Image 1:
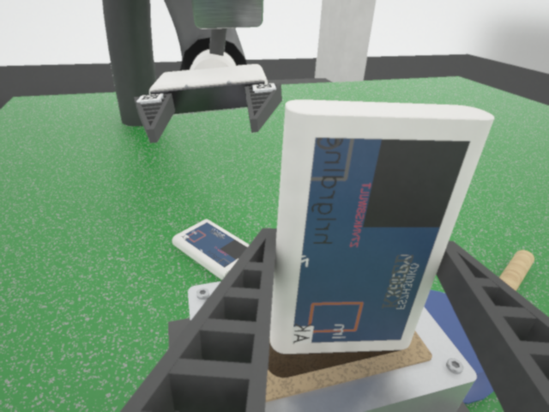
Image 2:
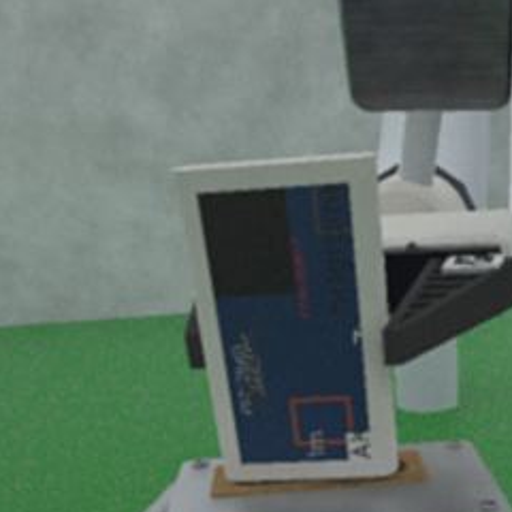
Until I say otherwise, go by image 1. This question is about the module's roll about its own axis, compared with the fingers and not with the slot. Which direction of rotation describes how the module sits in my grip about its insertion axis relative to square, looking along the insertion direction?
Counterclockwise
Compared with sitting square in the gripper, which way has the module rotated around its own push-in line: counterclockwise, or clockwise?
It has rotated counterclockwise, by 7 degrees.
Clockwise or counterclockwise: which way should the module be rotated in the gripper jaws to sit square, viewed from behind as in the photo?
Clockwise
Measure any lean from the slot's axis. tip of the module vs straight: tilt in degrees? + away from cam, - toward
-3°
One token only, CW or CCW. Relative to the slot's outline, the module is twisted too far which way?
CW
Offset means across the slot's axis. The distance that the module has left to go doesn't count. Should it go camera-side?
Yes.
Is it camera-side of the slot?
No.
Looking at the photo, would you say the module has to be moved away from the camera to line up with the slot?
No
